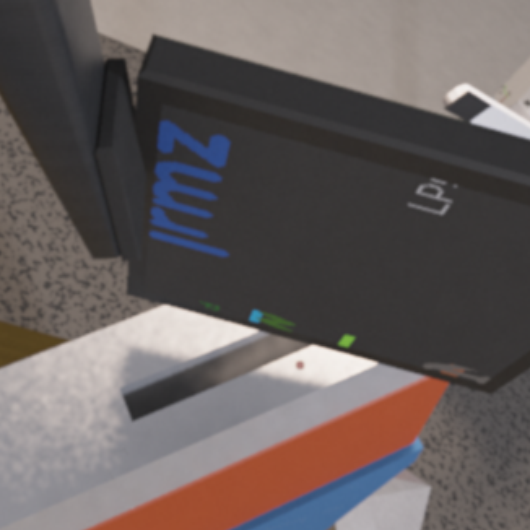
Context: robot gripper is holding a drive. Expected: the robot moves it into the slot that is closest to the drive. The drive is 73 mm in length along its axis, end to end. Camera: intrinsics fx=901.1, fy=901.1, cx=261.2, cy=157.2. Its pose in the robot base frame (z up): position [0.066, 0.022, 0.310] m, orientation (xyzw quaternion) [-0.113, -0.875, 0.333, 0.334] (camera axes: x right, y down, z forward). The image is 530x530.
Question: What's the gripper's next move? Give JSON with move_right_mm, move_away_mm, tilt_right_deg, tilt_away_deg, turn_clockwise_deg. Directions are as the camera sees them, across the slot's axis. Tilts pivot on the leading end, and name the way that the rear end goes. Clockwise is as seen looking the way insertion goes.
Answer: {"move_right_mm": -4.6, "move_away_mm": 6.4, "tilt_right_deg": -7, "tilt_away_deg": 5, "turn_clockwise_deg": -37}
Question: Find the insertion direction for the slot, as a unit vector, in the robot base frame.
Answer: [-0.52, 0.00, -0.86]
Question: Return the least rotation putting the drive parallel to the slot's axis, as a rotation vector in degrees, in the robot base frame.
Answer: [7, 2, -4]
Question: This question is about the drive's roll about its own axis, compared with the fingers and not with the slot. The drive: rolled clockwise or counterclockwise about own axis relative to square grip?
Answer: clockwise
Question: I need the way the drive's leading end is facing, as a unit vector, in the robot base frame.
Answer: [-0.47, -0.14, -0.87]
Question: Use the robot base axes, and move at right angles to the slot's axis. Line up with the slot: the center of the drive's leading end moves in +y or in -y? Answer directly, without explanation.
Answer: -y
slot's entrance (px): [286, 338]
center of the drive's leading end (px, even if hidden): [311, 329]
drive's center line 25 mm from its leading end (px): [342, 281]
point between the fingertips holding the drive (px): [396, 204]
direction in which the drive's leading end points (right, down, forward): [-0.15, 0.47, 0.87]
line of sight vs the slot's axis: 24°
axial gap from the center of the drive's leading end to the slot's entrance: 20.1 mm
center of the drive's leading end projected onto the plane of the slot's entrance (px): [302, 371]
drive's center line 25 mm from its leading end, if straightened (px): [326, 265]
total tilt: 9°
